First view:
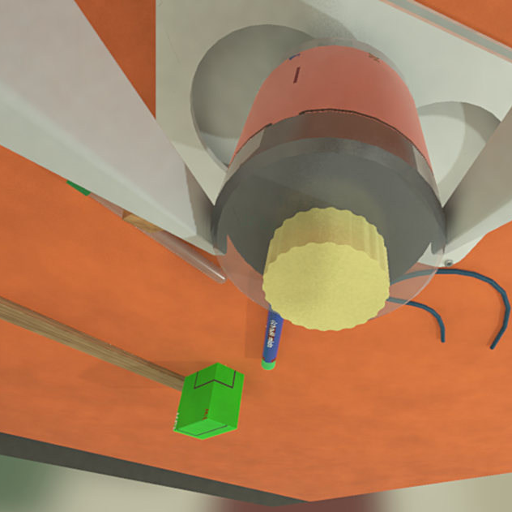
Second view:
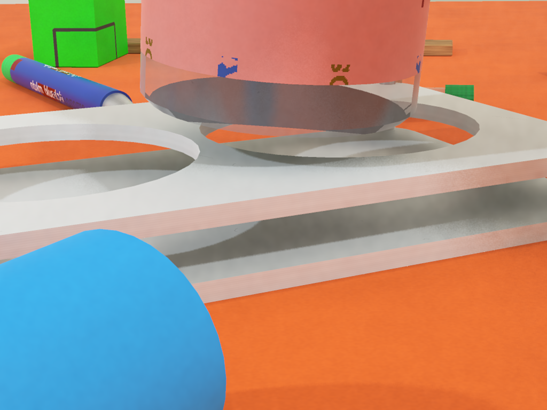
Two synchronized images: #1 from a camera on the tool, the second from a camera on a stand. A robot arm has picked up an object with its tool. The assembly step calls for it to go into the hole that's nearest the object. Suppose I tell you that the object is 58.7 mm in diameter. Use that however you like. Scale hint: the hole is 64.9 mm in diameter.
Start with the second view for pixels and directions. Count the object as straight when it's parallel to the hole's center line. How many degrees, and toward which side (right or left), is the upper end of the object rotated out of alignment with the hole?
5° to the right

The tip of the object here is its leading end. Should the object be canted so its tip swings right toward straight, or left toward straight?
Right

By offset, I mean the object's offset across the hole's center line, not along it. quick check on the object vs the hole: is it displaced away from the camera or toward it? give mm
toward the camera, 17.1 mm

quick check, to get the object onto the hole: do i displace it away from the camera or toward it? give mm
away from the camera, 17.1 mm

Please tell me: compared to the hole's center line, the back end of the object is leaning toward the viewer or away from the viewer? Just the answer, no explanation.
toward

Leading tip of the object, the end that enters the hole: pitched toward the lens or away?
Away

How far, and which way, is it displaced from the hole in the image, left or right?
13.4 mm left

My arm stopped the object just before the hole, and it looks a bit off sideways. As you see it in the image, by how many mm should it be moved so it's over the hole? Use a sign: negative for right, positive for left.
-13.4 mm

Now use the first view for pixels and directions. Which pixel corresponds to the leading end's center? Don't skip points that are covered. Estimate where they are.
[334, 130]

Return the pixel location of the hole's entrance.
[277, 124]

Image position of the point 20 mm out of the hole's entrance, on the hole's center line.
[273, 155]

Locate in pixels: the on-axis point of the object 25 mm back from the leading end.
[332, 166]

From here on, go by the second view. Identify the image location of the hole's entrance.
[338, 123]

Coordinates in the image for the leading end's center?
[277, 103]

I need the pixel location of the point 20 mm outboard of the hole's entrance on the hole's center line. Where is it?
[338, 37]

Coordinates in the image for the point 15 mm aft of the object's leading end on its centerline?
[282, 32]

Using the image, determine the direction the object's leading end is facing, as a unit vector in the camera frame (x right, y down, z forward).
[-0.07, 0.94, 0.33]

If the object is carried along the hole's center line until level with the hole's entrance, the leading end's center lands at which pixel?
[278, 140]

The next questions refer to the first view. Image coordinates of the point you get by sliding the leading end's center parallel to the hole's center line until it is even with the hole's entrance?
[334, 118]

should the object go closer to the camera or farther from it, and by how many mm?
farther from the camera, 4.7 mm

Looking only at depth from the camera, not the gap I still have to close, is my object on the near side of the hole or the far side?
It's on the near side.

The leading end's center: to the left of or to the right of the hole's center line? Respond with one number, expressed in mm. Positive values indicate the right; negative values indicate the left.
21.2

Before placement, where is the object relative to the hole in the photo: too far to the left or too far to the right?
It's too far to the right.
